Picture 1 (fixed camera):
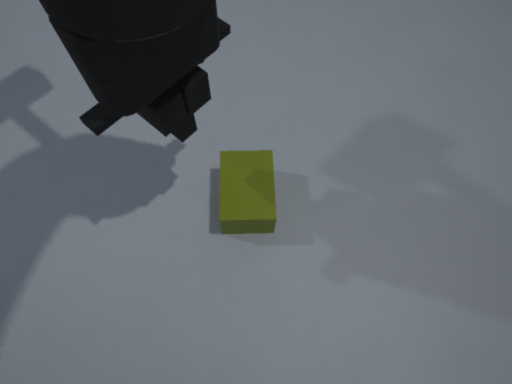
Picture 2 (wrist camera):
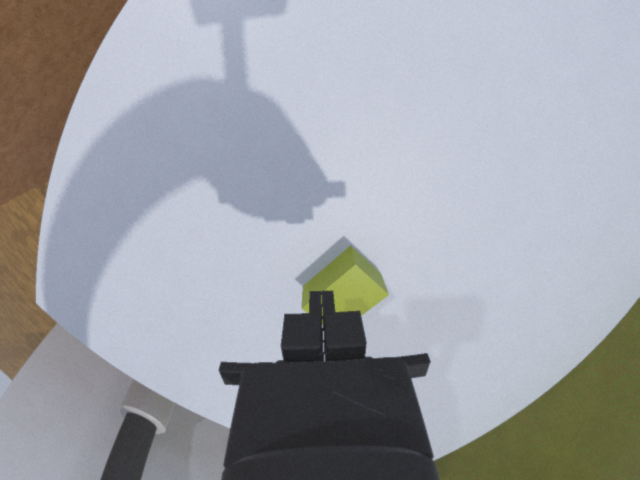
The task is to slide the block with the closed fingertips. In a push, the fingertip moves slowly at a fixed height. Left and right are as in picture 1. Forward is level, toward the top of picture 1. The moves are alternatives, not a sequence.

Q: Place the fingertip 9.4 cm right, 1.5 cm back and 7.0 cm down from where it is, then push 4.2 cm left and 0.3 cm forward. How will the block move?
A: It slides along with almost no turn.

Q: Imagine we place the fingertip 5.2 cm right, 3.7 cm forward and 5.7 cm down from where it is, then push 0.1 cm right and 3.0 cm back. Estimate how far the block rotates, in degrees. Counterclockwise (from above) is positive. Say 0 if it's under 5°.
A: -18

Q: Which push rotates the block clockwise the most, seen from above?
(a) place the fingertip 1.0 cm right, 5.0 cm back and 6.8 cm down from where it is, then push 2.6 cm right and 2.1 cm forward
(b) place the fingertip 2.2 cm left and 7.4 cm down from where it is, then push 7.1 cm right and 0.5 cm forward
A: (b)

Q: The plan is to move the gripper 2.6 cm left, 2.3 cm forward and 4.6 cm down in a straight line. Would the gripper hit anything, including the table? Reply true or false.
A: false

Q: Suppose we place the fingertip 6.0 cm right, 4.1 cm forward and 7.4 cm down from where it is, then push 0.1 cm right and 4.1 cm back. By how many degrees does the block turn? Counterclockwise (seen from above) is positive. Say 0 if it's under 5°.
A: -40

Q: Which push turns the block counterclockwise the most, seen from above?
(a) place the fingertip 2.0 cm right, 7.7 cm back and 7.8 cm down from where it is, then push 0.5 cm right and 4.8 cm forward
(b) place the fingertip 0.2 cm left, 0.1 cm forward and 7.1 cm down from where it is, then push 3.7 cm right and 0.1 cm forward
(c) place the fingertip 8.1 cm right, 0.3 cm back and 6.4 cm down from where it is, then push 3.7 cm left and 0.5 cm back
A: (c)
